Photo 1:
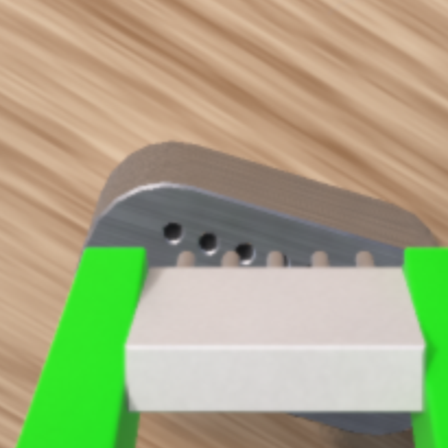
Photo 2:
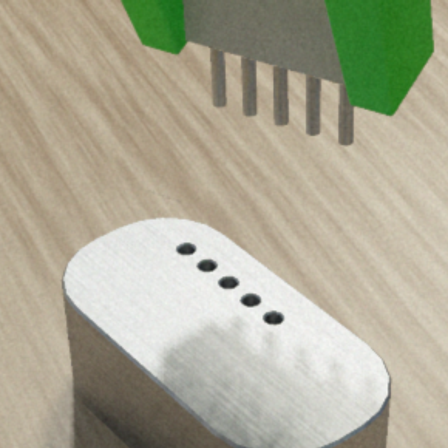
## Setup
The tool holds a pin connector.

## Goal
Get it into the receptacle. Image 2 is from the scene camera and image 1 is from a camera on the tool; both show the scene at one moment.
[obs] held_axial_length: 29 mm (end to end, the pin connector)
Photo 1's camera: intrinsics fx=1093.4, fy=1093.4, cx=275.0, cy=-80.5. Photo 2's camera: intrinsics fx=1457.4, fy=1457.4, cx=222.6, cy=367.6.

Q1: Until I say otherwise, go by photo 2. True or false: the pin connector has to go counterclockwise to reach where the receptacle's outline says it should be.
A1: False.

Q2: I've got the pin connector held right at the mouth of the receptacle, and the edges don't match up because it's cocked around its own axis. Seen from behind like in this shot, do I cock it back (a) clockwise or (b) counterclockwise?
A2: a

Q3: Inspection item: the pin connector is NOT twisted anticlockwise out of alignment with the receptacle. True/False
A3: False

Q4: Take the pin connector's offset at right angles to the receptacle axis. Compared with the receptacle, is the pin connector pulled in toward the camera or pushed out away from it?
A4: Pushed out

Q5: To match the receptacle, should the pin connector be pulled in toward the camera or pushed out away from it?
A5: Pulled in

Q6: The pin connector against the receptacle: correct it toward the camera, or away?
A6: toward the camera

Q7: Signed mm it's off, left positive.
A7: -7.5 mm

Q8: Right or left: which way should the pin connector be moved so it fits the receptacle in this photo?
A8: left

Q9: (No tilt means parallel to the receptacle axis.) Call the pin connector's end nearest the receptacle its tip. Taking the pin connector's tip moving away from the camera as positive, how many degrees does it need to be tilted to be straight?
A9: 3.2°

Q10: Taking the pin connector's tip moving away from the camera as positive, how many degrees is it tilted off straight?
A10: -3.2°

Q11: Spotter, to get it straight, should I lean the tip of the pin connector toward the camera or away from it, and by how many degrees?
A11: Away from the camera, 3.2°
